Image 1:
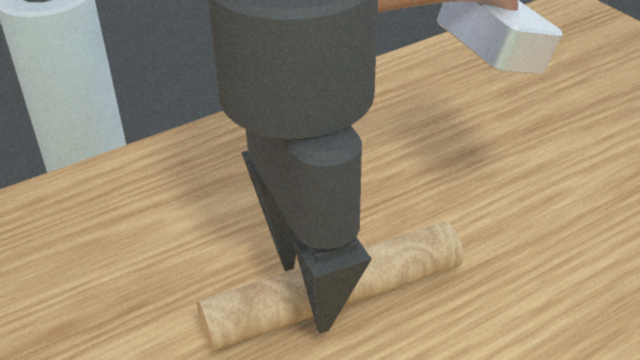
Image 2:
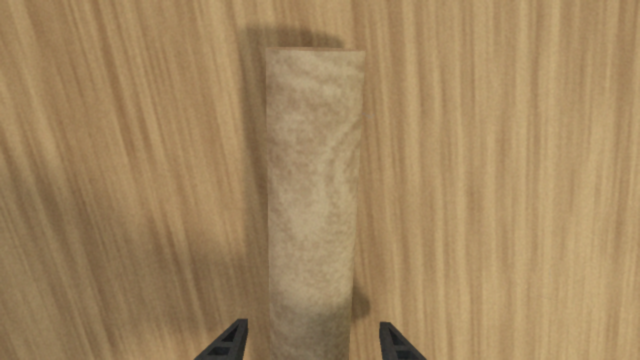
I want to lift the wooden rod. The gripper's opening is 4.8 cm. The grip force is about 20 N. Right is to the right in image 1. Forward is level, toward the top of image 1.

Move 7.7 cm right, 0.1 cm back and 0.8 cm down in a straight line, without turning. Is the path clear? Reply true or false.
false
